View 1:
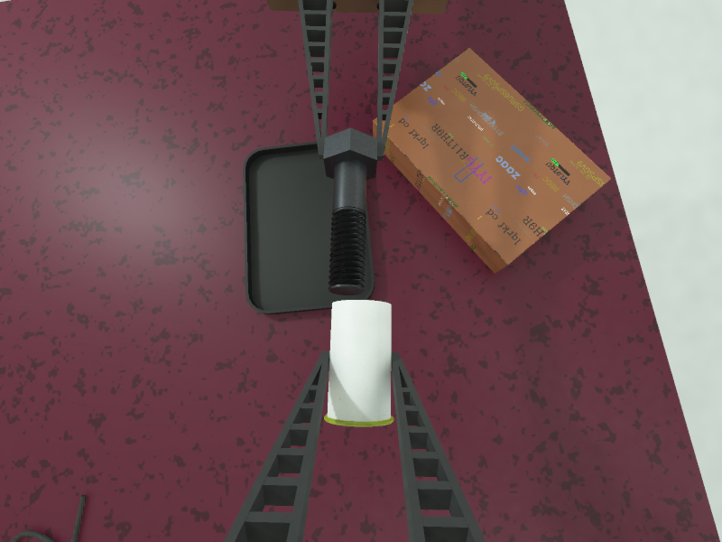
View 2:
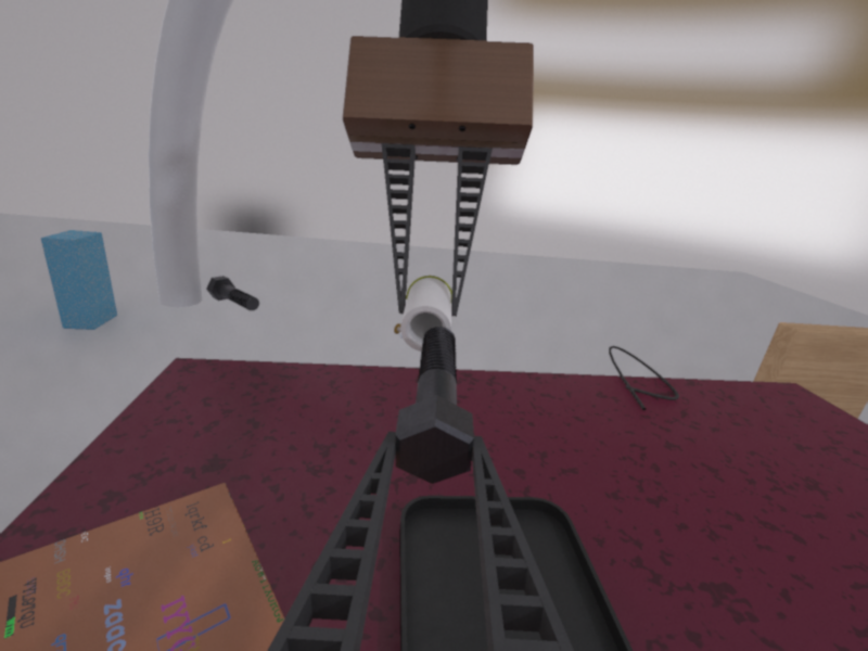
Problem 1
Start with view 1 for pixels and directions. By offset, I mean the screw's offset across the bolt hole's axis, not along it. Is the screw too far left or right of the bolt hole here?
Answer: left
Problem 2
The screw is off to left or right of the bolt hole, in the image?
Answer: Left
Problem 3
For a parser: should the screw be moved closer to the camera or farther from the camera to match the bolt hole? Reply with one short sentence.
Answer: It should be moved closer to the camera.
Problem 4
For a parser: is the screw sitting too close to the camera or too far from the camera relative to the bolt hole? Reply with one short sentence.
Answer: It is too far from the camera.
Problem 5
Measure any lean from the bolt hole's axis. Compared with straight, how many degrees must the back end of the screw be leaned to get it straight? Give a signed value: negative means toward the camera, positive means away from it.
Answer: -4.0°
